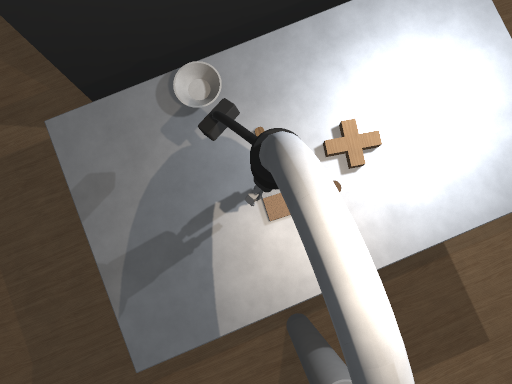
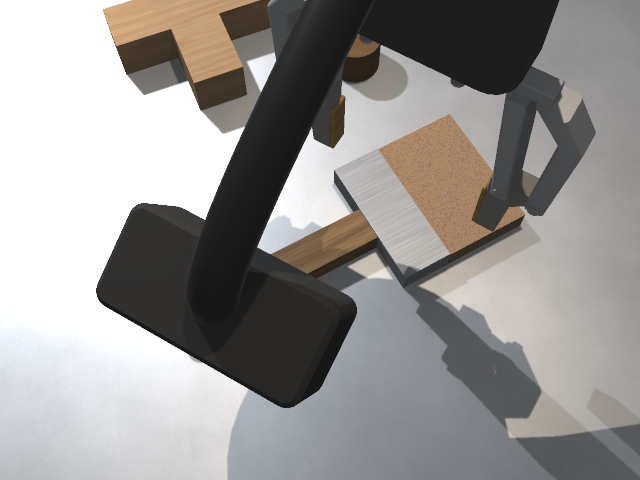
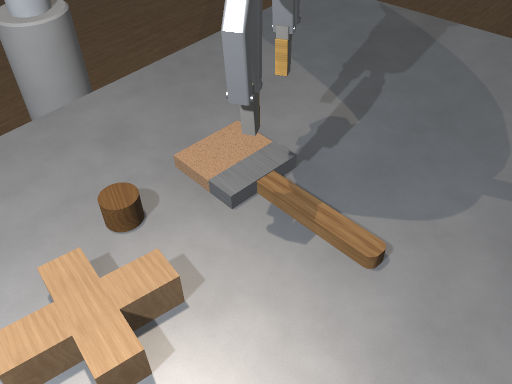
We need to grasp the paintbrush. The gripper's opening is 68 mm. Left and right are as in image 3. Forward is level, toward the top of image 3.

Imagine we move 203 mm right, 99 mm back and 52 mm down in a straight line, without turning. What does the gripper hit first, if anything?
The bowl
